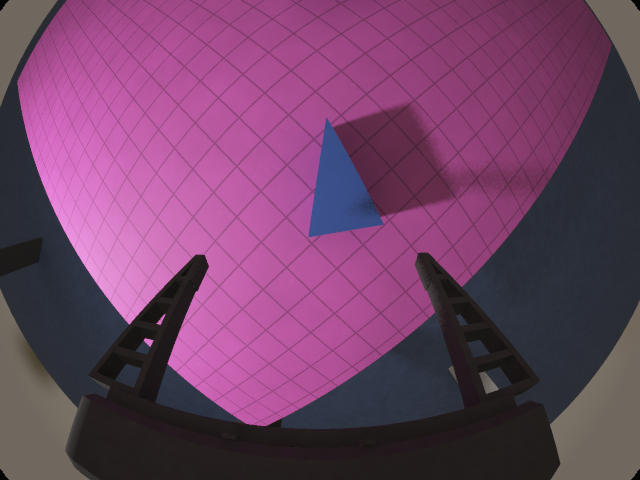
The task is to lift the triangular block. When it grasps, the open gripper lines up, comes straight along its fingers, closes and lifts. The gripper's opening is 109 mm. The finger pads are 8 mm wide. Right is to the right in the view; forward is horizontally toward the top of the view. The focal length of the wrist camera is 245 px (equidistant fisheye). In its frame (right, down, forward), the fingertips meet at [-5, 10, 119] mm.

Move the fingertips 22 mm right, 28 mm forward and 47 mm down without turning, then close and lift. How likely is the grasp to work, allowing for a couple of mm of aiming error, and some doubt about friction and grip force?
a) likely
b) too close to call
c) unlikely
b
